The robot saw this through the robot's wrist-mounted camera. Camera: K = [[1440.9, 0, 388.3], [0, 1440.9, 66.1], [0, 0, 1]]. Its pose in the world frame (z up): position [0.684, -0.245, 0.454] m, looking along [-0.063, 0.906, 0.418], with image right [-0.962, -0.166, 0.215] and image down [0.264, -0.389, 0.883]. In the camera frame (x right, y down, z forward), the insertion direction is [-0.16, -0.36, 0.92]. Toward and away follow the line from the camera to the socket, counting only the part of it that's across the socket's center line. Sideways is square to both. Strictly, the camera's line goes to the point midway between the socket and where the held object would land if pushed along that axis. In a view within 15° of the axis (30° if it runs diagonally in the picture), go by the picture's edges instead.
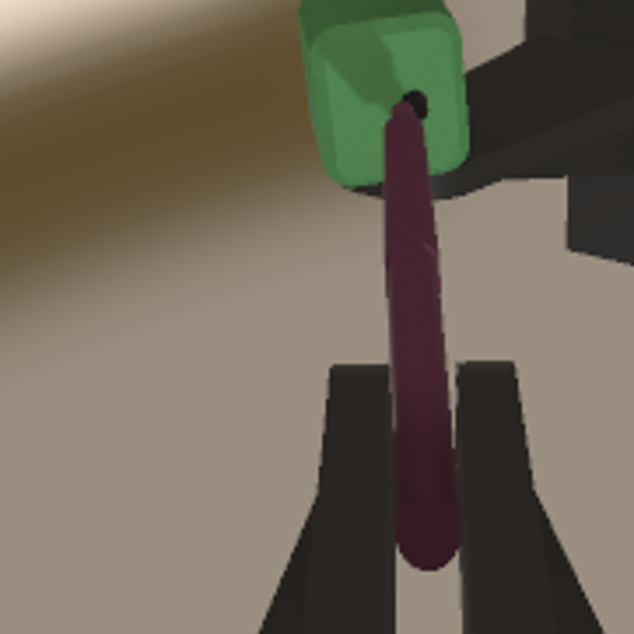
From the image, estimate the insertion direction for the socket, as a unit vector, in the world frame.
[0.00, 1.00, 0.03]

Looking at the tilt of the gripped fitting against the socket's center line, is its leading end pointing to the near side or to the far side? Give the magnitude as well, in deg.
0°

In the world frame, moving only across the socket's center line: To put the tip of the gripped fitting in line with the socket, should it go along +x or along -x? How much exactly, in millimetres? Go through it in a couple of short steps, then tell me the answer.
Move right ≈ 1.7 mm, along [-0.99, 0.00, -0.16]
Move to the far side ≈ 0.5 mm, along [-0.16, -0.03, 0.99]
x: 1.7 × -0.99 + 0.5 × -0.16 = -1.8 mm
Answer: -x, 1.8 mm
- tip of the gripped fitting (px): (402, 115)
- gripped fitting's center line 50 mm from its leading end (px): (418, 373)
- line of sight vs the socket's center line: 25°
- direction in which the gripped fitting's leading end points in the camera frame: [-0.02, -0.42, 0.91]
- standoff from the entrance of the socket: 1.9 mm
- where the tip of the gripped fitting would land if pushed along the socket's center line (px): (400, 109)
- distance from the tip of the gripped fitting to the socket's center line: 1.8 mm
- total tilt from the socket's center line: 9°
